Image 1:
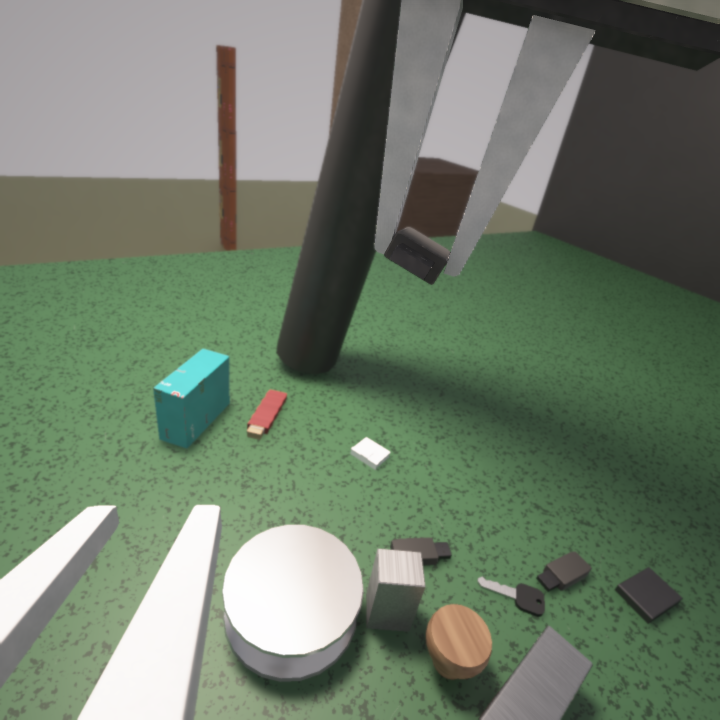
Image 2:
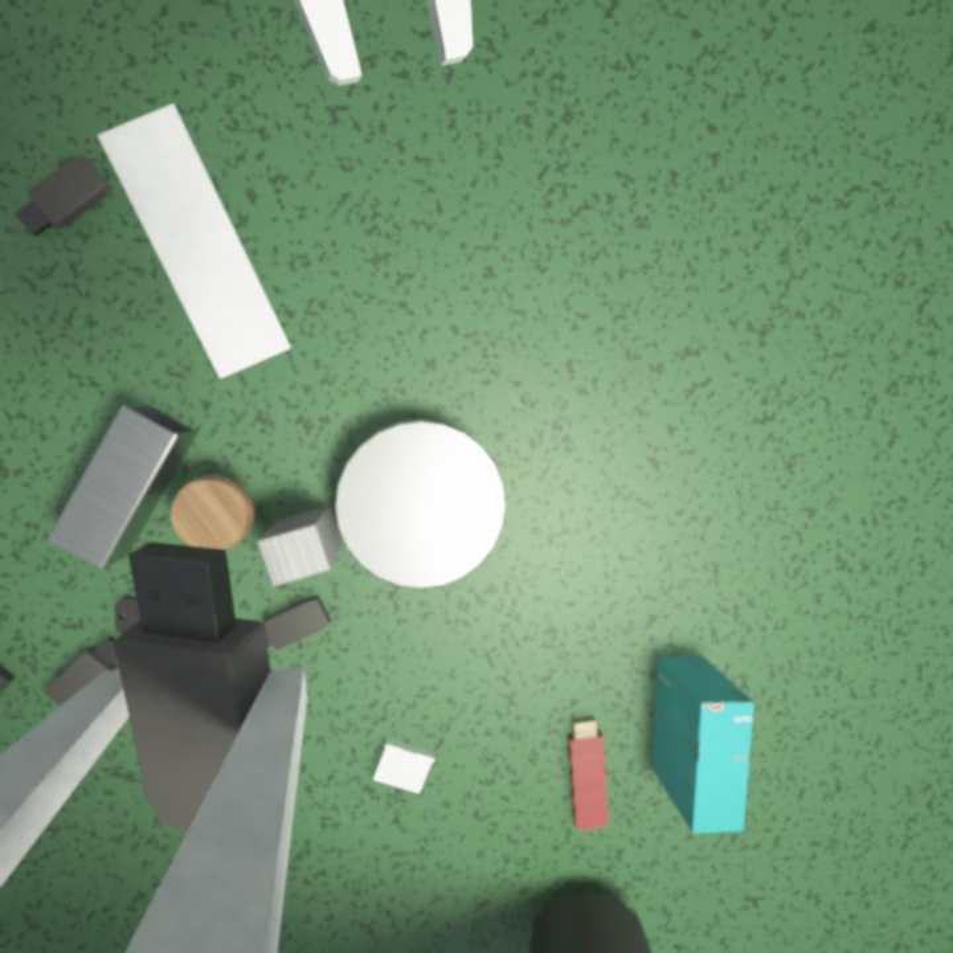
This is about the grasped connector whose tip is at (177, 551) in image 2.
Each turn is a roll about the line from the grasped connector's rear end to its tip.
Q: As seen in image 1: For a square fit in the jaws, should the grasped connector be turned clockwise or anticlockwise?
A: anticlockwise
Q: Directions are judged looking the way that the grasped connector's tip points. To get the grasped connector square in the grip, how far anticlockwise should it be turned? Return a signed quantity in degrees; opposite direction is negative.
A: -13
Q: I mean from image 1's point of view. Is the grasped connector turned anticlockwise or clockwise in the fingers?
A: clockwise
